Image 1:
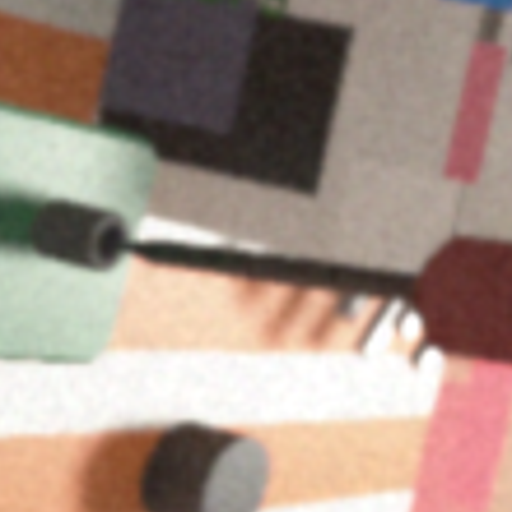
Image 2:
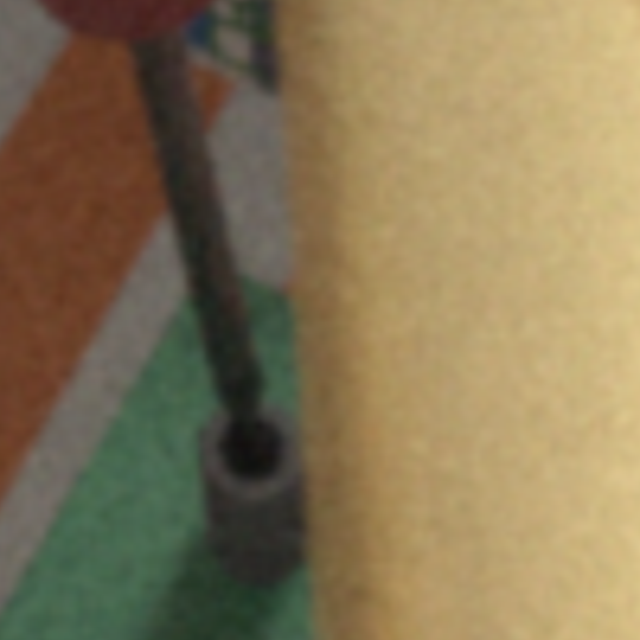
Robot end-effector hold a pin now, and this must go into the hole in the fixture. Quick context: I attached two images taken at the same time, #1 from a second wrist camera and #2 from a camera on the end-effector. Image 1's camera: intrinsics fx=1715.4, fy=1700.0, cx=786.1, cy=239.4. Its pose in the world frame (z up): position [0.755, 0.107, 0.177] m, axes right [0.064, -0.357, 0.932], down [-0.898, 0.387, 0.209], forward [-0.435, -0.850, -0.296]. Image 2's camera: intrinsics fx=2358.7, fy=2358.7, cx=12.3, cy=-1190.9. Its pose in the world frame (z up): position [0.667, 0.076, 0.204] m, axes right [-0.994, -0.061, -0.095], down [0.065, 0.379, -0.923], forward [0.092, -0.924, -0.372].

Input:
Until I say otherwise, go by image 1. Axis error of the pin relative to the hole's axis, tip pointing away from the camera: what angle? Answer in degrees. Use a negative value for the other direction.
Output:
3
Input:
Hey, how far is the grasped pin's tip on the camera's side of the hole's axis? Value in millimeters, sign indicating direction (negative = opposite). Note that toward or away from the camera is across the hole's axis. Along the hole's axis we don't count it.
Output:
0.1
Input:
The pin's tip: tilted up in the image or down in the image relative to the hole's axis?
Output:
Down
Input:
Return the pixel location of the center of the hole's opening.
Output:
(110, 242)
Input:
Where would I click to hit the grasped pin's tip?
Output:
(118, 246)
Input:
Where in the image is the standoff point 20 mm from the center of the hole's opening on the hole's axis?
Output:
(272, 284)
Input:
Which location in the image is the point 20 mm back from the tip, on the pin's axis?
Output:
(279, 269)
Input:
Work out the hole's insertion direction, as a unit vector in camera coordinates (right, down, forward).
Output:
[-0.93, -0.21, 0.30]
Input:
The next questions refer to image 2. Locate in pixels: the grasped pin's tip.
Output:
(251, 438)
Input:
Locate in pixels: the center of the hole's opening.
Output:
(252, 448)
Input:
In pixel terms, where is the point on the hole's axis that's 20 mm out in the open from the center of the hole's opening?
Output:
(232, 215)
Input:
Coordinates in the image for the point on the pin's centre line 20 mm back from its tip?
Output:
(195, 205)
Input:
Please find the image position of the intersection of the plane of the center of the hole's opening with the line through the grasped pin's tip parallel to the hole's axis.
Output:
(252, 451)
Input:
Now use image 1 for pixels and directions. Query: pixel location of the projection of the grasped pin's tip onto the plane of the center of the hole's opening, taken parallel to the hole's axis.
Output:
(108, 243)
